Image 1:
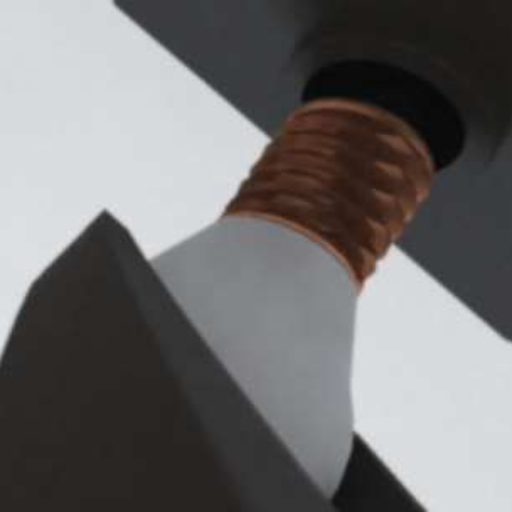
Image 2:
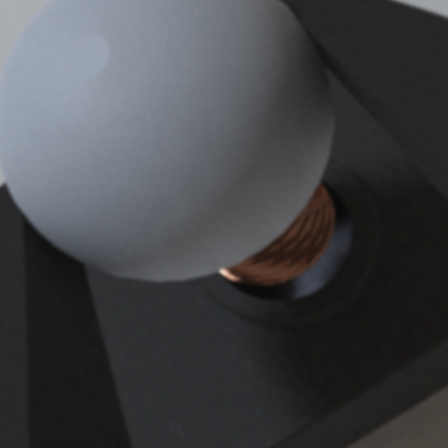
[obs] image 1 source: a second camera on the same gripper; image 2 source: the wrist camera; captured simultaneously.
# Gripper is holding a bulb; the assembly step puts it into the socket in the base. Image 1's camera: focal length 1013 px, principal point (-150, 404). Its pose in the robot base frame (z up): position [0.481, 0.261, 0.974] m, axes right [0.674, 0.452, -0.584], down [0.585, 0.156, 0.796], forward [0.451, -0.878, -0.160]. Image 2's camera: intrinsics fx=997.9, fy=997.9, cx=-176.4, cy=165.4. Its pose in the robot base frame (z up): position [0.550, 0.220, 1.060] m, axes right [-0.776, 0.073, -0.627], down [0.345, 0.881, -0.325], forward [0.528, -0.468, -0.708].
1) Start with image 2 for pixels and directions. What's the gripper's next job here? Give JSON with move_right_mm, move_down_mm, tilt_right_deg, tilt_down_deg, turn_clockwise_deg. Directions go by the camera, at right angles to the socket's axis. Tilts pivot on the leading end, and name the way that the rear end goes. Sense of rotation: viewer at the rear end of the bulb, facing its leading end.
{"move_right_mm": 0.2, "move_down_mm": 0.4, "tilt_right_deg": 0, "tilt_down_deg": 0, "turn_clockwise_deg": 0}
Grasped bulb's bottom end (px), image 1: (358, 149)
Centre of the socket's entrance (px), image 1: (379, 120)
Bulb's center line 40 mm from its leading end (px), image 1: (232, 337)
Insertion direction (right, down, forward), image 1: [0.58, -0.80, 0.16]
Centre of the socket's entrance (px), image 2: (277, 234)
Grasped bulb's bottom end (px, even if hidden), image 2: (265, 223)
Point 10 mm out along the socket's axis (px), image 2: (261, 219)
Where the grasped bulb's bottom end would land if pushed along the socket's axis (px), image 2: (275, 232)
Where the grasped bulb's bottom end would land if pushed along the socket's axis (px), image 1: (377, 121)

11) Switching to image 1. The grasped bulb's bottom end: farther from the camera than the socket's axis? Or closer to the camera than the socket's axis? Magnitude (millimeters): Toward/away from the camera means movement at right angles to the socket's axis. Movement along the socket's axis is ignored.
Farther, 0.4 mm
